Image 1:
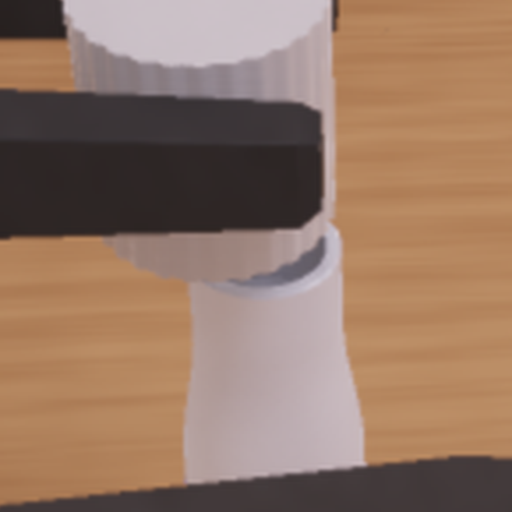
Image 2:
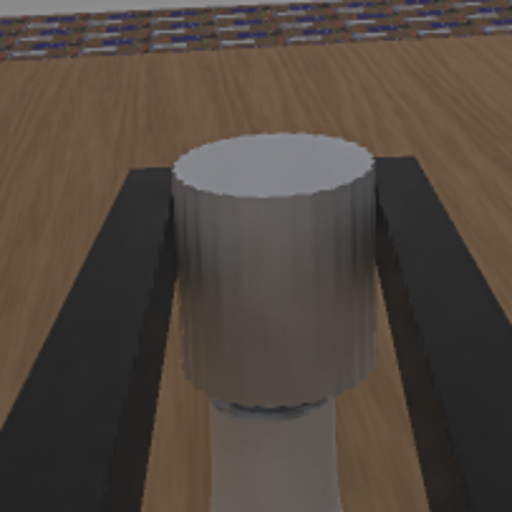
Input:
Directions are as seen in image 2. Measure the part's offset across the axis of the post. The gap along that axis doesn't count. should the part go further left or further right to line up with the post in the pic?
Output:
further left
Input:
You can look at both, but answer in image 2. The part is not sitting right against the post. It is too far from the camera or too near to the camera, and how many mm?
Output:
Too near to the camera, by 4.1 mm.
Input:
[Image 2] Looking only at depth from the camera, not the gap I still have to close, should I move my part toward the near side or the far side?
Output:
Toward the far side.
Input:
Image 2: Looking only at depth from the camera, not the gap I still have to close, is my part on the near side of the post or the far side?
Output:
It's on the near side.
